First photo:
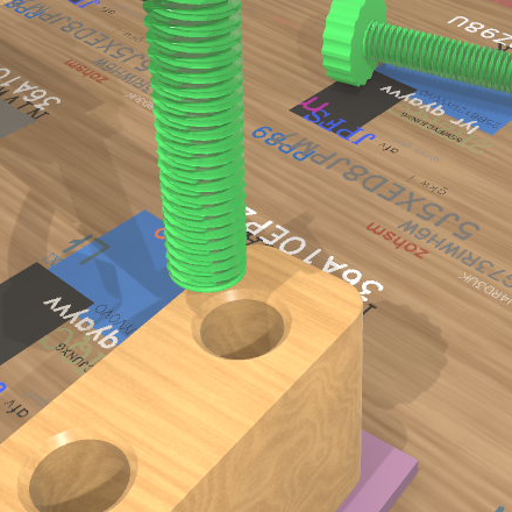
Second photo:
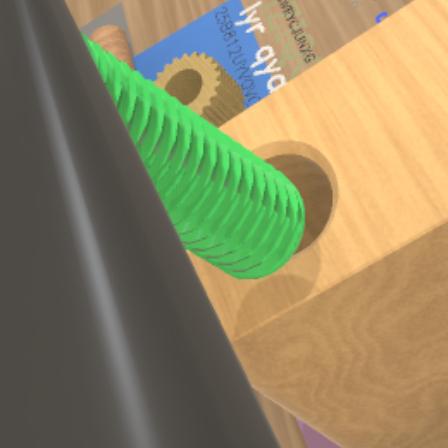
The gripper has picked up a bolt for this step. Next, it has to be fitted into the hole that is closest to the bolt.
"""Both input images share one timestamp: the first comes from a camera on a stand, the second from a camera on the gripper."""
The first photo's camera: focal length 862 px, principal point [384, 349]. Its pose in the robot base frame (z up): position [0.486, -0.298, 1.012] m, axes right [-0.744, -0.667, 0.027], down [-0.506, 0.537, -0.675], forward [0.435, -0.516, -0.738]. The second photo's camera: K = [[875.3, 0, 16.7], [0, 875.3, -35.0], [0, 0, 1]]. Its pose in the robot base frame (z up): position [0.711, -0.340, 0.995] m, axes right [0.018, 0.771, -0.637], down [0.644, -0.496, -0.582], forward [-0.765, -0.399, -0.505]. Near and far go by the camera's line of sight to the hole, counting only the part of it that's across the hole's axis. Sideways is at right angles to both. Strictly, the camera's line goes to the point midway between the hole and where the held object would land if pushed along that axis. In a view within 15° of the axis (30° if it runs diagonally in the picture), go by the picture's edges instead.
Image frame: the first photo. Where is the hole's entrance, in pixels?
[241, 323]

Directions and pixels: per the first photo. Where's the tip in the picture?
[207, 270]

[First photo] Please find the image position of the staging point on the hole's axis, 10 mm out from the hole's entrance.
[237, 294]

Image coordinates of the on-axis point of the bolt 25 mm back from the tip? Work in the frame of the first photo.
[202, 184]

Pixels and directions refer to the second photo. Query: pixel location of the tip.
[258, 225]

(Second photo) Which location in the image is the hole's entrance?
[274, 200]

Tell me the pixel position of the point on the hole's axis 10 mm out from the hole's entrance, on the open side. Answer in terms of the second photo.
[247, 176]

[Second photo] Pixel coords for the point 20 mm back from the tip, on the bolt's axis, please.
[186, 179]

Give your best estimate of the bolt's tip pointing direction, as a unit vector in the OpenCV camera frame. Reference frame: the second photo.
[0.72, 0.52, 0.47]

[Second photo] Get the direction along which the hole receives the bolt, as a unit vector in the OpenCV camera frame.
[0.64, 0.58, 0.51]

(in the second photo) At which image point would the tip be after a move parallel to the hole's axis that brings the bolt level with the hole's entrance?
[289, 252]

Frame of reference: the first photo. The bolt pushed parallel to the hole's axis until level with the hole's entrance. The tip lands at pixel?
[212, 302]

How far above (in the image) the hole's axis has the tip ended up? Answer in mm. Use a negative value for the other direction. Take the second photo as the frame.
-5

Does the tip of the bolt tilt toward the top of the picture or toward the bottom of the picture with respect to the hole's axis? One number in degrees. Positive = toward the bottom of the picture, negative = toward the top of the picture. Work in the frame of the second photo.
-5.7

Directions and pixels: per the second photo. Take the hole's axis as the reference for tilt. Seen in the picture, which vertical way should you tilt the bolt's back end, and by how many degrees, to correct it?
Up, 5.7°

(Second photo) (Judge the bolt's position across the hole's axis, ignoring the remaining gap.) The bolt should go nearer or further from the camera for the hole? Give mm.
Further, 10 mm.

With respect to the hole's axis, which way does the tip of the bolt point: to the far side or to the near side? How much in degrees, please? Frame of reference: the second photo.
2.6 deg to the near side

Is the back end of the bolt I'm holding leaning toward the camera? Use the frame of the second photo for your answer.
No.

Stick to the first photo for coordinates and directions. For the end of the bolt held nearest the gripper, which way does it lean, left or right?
right

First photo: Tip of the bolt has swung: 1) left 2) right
1
